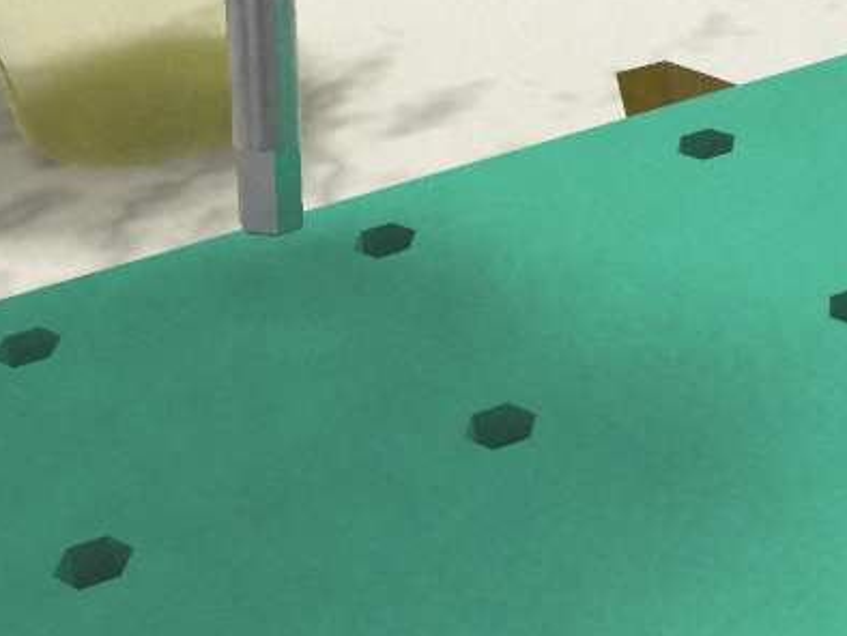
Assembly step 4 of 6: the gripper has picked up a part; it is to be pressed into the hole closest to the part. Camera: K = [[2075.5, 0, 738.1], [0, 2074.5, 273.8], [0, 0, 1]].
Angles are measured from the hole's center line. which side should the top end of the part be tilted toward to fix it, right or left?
left
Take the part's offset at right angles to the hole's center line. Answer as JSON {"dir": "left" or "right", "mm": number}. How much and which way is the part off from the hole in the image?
{"dir": "left", "mm": 12}
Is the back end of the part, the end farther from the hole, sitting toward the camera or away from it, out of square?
Away from it
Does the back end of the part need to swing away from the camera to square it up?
No
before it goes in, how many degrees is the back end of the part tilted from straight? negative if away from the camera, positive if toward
-12°
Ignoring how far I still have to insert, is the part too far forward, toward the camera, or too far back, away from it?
It's too far forward.
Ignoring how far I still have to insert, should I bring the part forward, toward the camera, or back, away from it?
I should bring it back.
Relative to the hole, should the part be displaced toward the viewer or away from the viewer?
Away from the viewer
